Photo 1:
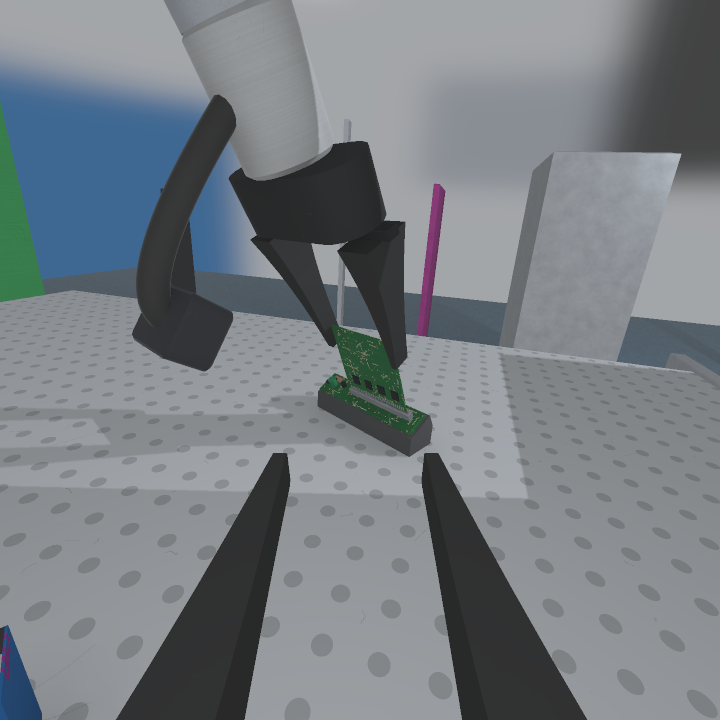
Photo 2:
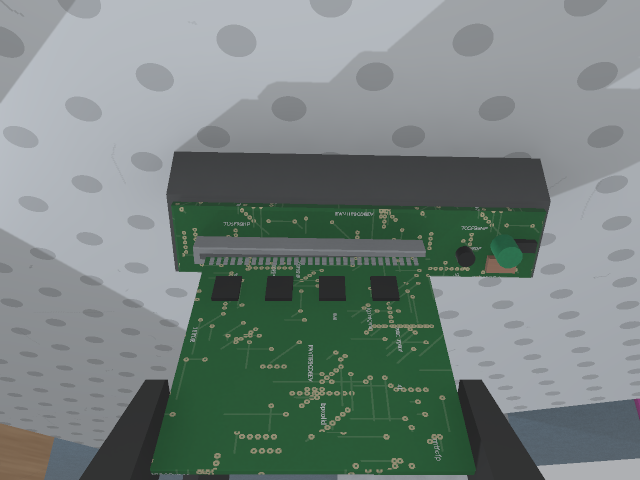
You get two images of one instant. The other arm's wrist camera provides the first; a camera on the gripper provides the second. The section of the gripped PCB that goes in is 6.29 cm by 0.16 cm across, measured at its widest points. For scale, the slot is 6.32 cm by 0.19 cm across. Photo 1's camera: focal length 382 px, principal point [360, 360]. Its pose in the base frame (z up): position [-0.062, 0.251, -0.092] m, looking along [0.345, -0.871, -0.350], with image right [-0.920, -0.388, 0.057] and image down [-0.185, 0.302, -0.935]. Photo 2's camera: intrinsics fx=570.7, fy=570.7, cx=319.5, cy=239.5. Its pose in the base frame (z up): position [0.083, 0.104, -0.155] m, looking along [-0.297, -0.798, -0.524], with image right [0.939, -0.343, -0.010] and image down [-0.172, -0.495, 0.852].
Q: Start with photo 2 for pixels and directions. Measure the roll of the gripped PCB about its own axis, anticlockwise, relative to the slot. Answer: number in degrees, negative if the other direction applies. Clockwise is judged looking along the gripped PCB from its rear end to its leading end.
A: 1
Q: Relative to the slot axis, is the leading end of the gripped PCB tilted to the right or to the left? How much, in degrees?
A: 0 deg
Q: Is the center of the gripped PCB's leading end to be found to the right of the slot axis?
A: yes
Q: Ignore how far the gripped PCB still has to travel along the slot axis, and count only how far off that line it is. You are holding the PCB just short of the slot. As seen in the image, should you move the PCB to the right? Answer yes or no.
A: No
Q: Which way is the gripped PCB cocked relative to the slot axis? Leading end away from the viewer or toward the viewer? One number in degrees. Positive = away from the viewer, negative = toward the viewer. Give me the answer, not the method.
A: -7
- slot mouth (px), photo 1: [378, 399]
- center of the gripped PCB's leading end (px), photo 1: [376, 398]
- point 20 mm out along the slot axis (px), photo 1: [372, 383]
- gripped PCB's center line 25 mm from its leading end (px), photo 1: [371, 376]
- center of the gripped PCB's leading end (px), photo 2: [315, 258]
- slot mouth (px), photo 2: [309, 258]
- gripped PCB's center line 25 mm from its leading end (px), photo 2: [314, 319]
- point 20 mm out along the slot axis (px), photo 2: [308, 297]
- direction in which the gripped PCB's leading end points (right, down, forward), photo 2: [0.00, -0.59, 0.81]
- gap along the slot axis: 0.3 mm
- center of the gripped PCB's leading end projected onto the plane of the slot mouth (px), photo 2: [315, 258]
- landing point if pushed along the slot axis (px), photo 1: [376, 398]
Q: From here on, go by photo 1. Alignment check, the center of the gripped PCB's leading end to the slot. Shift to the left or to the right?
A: right
